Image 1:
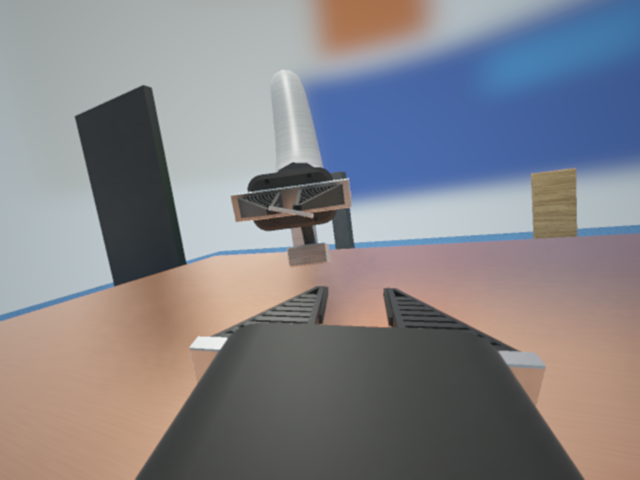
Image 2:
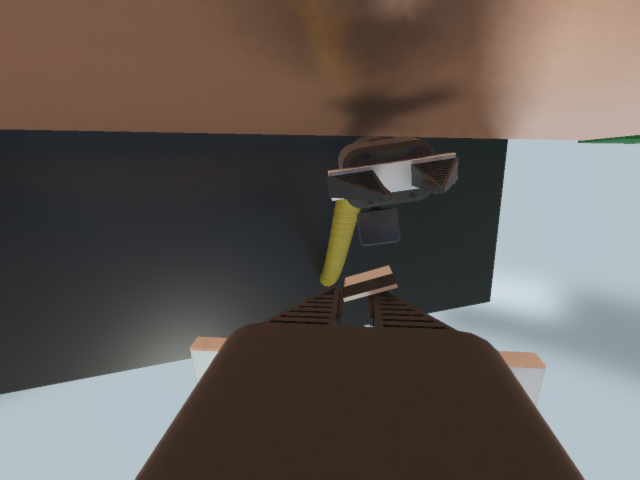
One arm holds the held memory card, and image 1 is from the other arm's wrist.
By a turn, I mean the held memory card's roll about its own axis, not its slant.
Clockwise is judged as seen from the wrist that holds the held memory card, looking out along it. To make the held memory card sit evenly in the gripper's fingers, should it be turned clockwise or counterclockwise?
Clockwise
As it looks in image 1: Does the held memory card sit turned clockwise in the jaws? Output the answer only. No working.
Yes
